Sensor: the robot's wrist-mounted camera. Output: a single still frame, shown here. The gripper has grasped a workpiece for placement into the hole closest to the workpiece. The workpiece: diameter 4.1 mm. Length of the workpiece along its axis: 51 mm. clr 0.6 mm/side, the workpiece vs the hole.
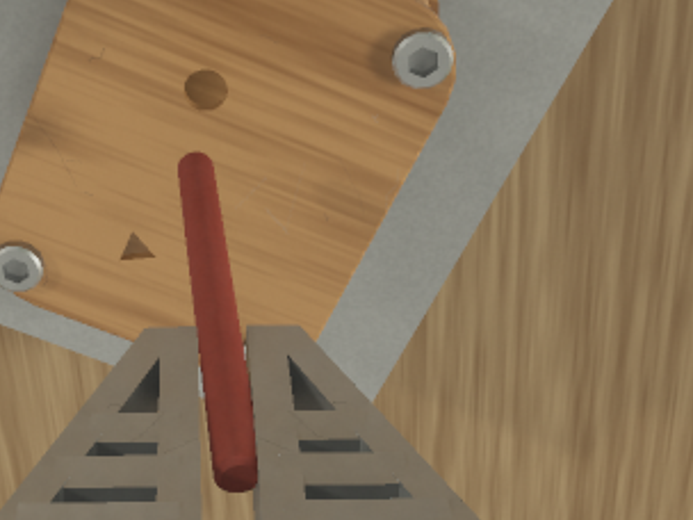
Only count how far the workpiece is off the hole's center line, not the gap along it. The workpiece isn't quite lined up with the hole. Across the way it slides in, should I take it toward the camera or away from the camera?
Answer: toward

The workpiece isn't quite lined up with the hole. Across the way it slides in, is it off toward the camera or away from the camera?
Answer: away

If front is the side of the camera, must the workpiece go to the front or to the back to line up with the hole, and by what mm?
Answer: To the front, 4 mm.

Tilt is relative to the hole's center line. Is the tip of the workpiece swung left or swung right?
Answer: It's swung left.

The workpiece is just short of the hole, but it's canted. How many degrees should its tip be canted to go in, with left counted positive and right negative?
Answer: -7°

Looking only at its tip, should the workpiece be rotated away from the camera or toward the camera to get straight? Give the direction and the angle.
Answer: Away from the camera, 3°

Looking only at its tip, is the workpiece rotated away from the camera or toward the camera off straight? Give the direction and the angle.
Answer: Toward the camera, 3°

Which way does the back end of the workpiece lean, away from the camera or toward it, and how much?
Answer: Away from the camera, 3 degrees.
